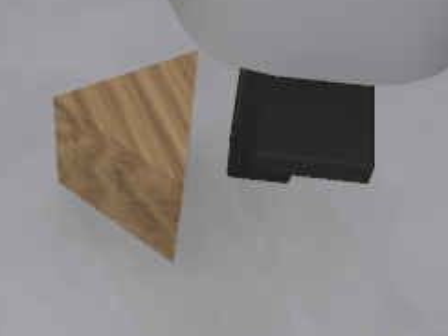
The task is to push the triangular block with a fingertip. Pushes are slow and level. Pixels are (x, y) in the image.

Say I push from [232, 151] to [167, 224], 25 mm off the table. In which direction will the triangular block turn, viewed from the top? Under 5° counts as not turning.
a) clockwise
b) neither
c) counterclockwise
a
